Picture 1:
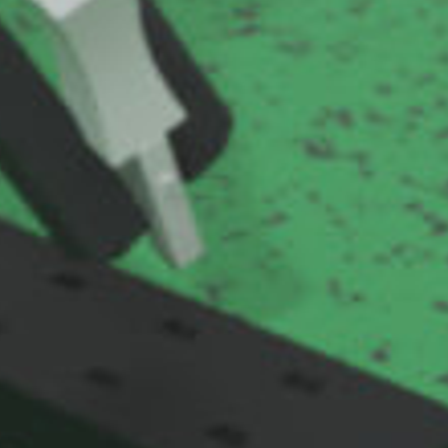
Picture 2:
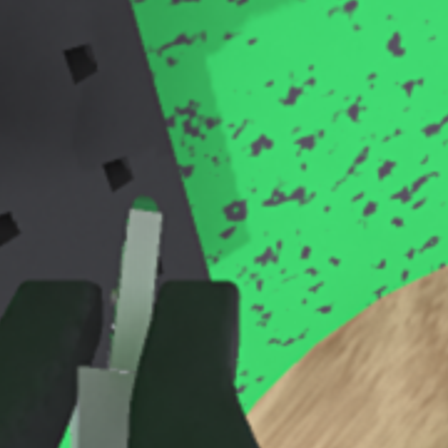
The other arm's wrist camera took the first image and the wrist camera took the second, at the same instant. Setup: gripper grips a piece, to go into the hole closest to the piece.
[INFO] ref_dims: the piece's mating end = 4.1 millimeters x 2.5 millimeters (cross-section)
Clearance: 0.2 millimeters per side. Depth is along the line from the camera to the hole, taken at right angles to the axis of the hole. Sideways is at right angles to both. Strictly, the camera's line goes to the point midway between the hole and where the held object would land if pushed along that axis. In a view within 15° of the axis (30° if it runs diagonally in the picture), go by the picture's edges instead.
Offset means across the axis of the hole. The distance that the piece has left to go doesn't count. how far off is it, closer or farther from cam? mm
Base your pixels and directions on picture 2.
closer, 1.3 mm
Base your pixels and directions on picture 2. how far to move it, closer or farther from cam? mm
farther, 1.3 mm
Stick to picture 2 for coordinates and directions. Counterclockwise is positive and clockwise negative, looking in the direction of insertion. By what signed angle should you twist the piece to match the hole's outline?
+19.8°
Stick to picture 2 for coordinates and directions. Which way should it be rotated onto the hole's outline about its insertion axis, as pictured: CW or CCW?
CCW
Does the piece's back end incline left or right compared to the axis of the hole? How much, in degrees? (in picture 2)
29.5 degrees left
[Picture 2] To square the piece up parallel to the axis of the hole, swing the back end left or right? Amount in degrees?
29.5 degrees right
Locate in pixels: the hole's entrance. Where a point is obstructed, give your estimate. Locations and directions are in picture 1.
(180, 329)
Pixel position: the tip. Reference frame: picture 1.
(176, 264)
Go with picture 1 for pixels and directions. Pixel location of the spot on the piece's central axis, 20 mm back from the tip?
(133, 144)
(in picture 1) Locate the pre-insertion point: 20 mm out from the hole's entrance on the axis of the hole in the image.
(196, 158)
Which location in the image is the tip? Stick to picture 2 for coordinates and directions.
(145, 202)
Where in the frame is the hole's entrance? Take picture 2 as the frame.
(118, 173)
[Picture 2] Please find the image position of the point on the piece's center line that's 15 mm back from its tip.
(131, 318)
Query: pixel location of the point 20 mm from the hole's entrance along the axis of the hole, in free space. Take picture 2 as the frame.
(199, 289)
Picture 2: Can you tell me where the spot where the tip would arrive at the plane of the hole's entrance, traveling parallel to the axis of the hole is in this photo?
(117, 162)
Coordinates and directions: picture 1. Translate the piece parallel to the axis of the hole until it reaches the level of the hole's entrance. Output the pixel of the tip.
(171, 324)
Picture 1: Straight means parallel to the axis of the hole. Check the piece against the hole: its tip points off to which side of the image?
Right
